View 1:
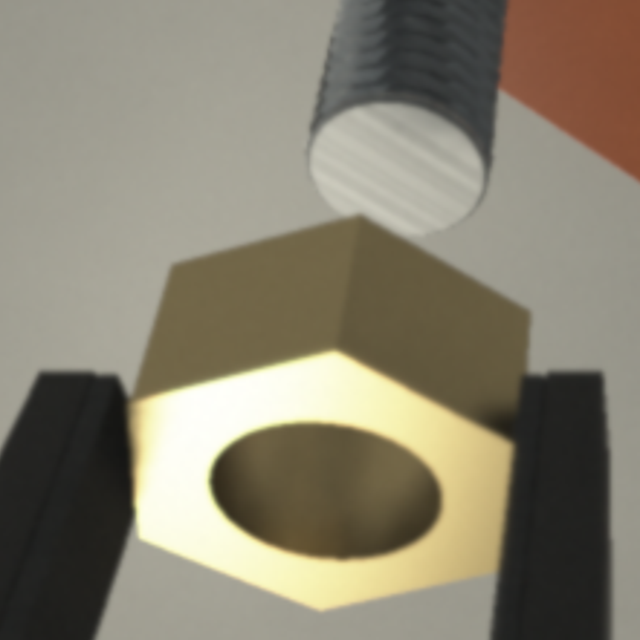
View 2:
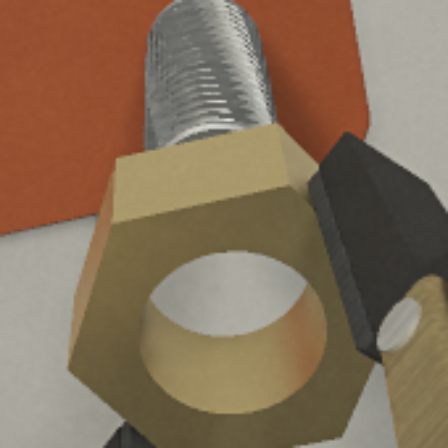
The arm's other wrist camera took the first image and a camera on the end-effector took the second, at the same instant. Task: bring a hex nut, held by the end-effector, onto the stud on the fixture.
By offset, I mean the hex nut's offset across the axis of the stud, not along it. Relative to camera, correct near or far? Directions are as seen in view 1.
Near
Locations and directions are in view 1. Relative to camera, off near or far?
Far
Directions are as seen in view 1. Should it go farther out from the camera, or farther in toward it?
Farther in toward the camera, 2.0 mm.
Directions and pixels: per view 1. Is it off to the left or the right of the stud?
left
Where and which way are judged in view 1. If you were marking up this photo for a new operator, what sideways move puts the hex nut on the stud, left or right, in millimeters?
Right, 1.4 mm
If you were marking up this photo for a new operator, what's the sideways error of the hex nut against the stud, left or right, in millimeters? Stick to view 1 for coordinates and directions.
Left, 1.4 mm
